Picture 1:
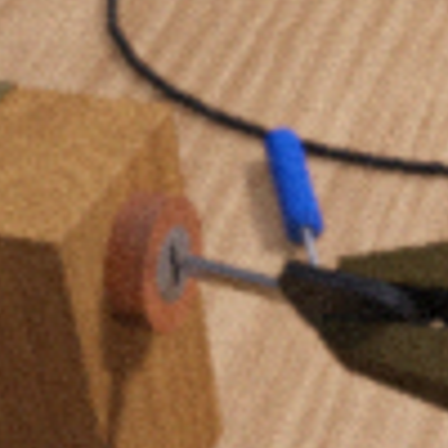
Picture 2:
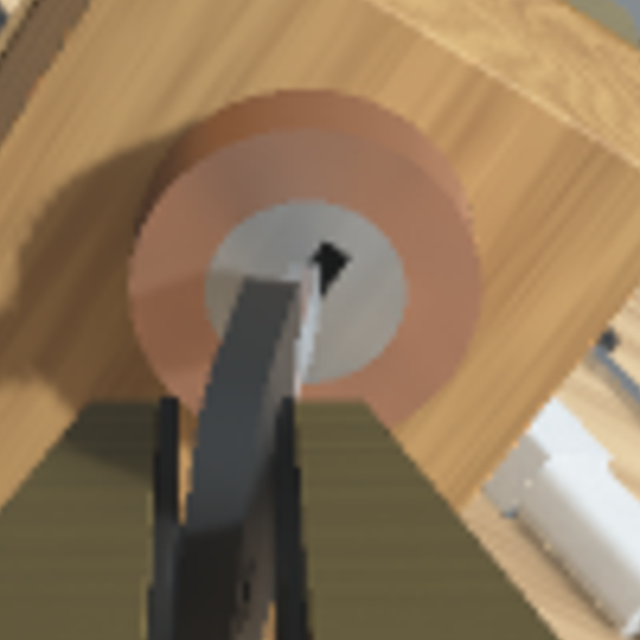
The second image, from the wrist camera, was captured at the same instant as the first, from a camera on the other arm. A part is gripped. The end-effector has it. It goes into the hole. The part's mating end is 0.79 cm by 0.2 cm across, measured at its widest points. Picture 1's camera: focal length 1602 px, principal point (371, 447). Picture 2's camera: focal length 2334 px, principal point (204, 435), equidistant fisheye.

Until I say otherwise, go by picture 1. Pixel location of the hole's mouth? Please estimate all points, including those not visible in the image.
(174, 265)

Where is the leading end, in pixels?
(183, 266)

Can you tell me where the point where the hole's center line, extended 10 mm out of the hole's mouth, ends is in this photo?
(226, 273)

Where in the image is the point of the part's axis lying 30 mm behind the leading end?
(332, 306)

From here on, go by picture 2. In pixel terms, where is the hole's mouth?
(305, 293)

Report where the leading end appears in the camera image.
(304, 303)

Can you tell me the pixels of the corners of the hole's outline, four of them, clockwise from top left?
(324, 239), (352, 256), (287, 346), (259, 330)

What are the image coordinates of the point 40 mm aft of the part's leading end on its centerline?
(221, 579)

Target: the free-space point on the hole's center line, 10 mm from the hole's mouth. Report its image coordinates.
(307, 359)

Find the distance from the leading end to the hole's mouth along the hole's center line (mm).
1.7 mm

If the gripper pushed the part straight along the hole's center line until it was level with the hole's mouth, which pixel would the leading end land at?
(304, 292)

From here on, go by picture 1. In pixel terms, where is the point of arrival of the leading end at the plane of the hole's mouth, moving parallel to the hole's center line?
(174, 265)

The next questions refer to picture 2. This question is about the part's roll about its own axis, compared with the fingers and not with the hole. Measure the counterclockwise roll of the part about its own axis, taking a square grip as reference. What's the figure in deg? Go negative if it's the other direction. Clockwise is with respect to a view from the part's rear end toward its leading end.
-5

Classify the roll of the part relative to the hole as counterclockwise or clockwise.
Counterclockwise

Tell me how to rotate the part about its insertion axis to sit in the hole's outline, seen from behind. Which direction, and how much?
Clockwise, 28 degrees

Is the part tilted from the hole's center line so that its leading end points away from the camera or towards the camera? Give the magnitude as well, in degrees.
Away, 4°

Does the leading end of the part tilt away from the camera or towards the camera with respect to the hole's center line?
Away

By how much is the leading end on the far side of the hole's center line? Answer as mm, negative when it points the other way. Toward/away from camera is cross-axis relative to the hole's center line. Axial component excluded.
-0.1

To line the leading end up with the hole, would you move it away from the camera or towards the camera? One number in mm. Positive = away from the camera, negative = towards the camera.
0.1

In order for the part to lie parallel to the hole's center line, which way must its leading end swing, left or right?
Left

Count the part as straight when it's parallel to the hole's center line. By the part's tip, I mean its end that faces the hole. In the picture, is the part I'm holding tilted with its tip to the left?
No

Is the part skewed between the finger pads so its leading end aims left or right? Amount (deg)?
Right, 8°
